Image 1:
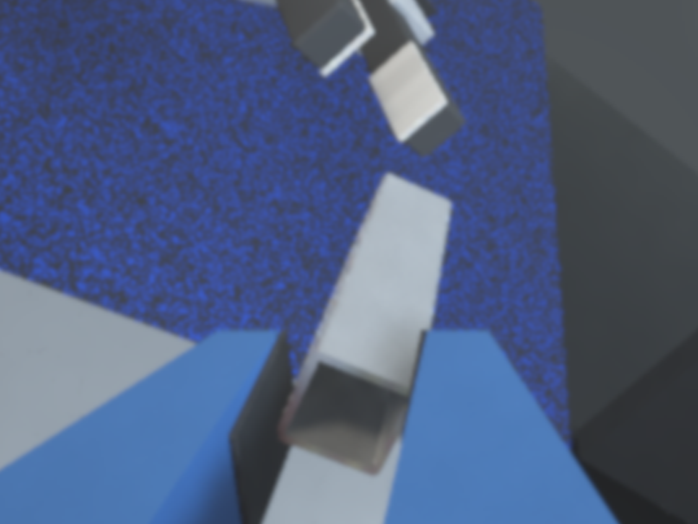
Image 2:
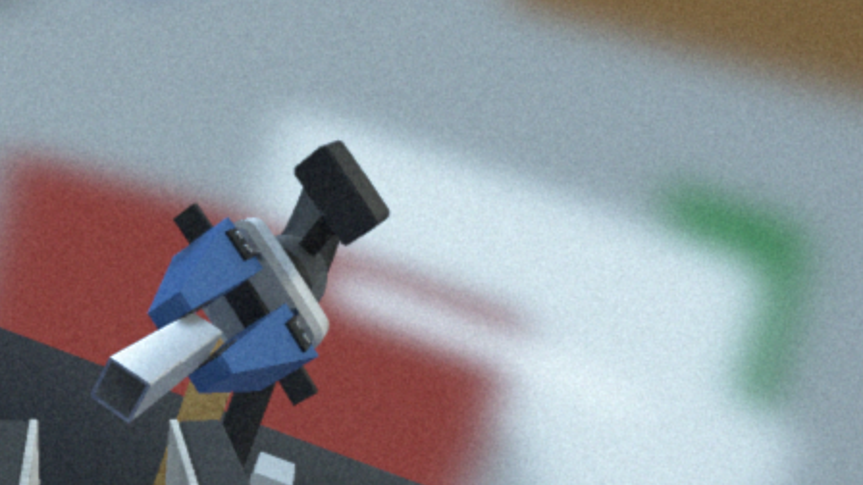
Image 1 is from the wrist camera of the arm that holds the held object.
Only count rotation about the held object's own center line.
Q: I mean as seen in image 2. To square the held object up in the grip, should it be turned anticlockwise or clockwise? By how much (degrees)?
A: clockwise, 26 deg

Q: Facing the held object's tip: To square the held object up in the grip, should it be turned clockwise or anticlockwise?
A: clockwise
